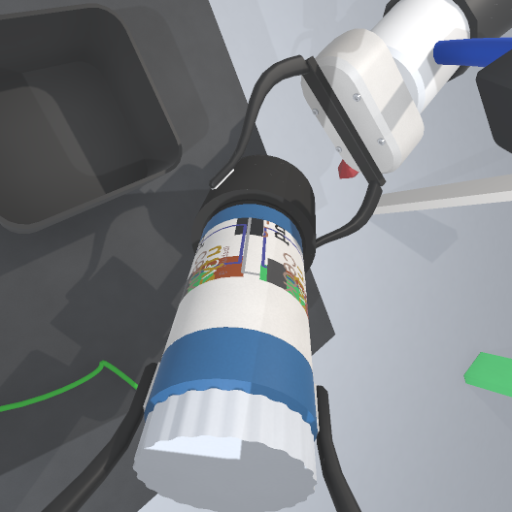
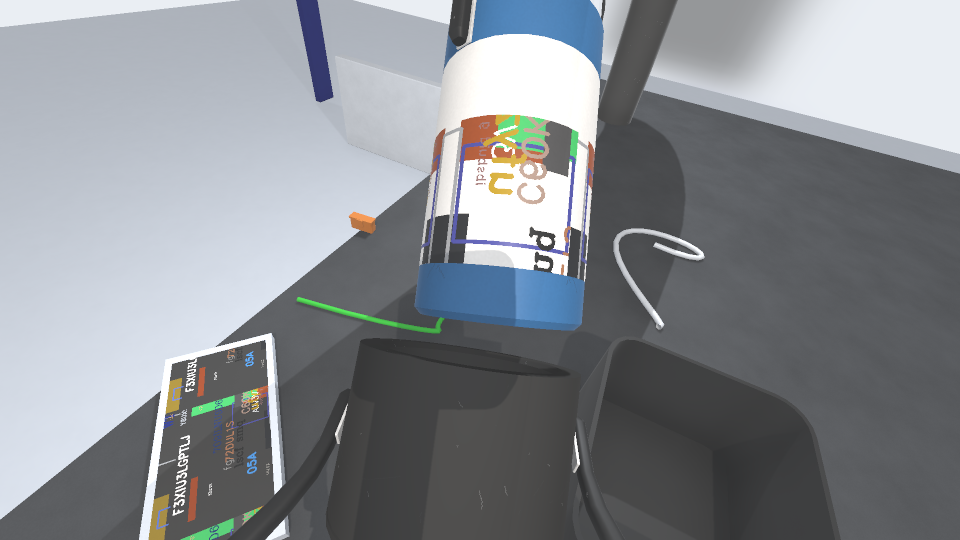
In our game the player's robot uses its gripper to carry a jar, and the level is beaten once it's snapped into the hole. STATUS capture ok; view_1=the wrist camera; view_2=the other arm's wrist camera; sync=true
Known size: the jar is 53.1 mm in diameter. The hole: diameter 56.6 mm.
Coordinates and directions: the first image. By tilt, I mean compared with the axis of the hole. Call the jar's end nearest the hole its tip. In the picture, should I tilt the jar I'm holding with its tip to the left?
No
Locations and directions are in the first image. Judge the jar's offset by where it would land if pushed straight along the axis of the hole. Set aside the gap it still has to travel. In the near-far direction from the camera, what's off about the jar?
It's too near the camera.
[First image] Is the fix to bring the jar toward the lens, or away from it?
Away from the lens, 8.9 mm.
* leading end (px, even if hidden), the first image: [251, 246]
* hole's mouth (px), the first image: [252, 246]
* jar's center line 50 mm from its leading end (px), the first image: [243, 316]
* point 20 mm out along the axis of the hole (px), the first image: [247, 268]
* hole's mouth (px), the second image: [470, 355]
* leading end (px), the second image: [496, 321]
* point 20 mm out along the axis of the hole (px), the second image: [480, 296]
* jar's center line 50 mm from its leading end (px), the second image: [511, 172]
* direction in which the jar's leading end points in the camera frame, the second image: [-0.10, 0.99, -0.10]
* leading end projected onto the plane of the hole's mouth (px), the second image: [490, 360]
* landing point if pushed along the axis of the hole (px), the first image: [254, 233]
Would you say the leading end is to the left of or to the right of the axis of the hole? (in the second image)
right
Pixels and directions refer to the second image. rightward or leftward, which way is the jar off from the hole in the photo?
rightward
